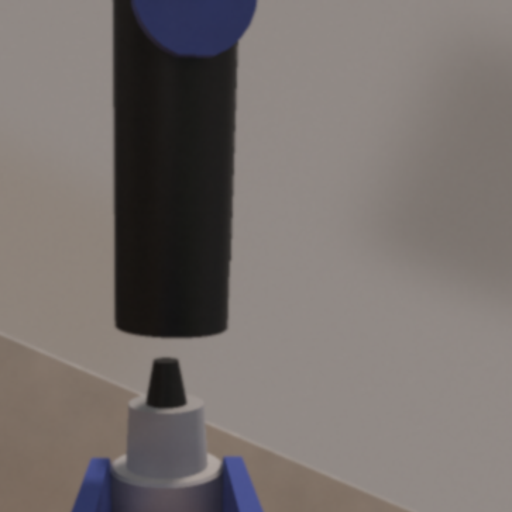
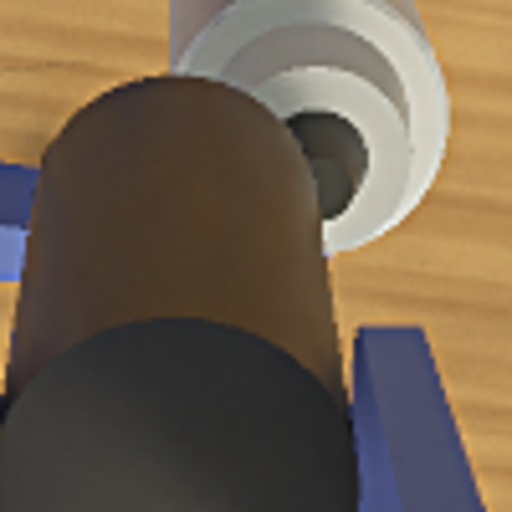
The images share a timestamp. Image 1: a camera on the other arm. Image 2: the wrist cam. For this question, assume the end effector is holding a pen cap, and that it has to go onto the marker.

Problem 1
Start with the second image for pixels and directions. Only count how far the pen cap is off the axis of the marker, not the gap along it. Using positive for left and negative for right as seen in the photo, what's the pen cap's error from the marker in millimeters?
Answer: +10.1 mm

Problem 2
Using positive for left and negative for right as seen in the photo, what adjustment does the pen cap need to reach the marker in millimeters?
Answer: -10.1 mm

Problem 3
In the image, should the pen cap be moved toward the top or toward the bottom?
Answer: Bottom

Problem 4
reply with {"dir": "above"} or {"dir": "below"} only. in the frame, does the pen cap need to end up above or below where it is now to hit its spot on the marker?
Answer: {"dir": "below"}

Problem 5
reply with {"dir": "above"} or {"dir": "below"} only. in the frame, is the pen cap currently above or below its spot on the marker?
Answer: {"dir": "above"}
